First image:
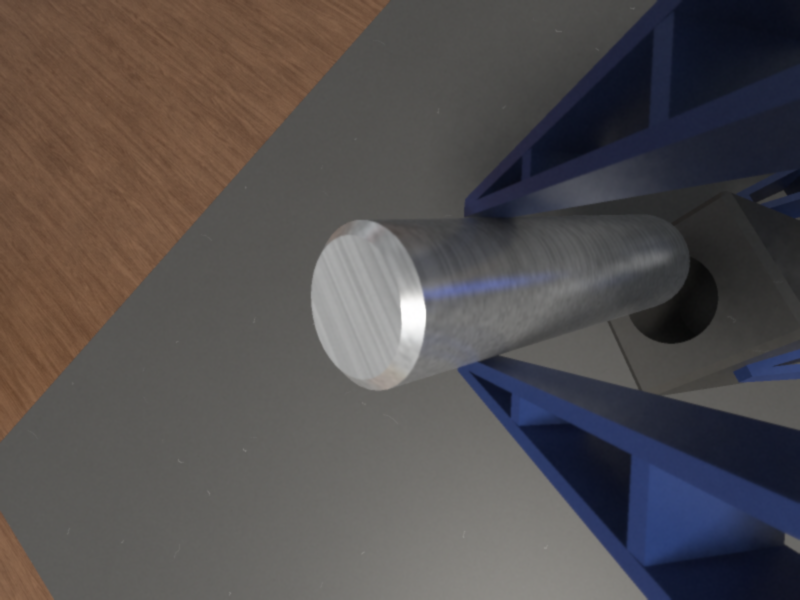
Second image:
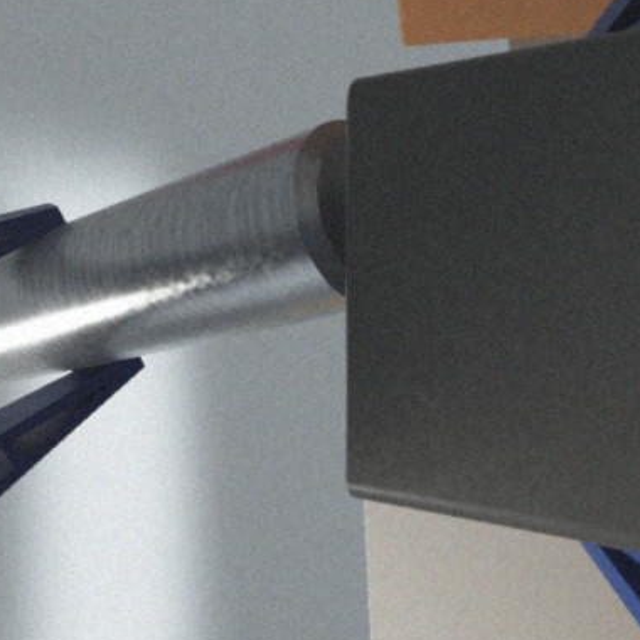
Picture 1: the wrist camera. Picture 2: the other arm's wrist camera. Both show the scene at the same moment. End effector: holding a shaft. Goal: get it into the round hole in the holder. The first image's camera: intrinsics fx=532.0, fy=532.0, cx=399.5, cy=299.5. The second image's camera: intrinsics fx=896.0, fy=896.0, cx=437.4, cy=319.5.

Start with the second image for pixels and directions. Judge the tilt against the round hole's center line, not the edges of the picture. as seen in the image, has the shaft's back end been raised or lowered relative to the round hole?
it's been lowered.
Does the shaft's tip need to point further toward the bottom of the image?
Yes
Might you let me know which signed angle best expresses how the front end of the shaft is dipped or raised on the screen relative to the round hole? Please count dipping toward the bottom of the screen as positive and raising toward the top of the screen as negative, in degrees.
-10°
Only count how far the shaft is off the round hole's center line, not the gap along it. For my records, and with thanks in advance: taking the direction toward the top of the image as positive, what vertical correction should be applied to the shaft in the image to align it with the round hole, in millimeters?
-9 mm
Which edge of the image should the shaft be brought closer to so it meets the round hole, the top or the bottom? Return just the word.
bottom
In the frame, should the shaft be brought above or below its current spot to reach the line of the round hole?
Below
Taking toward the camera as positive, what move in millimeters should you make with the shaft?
-3 mm
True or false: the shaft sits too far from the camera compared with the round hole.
False
